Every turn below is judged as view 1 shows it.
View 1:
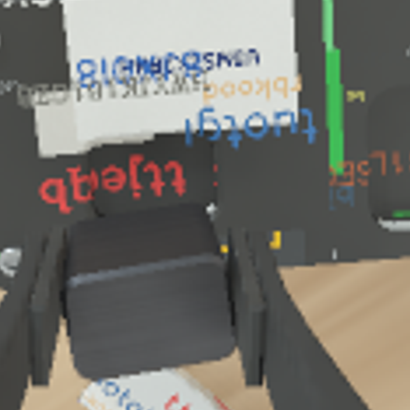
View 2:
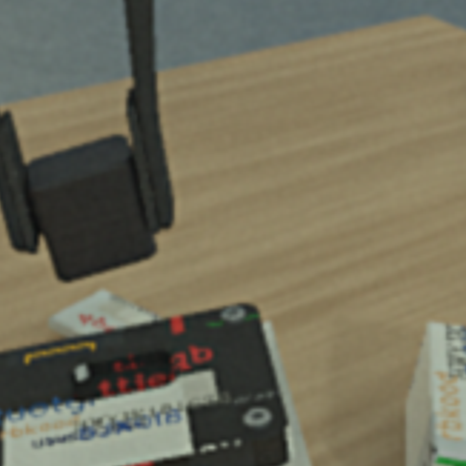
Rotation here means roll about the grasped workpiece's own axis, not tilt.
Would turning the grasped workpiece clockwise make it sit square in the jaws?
Yes

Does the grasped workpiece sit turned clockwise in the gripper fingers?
No
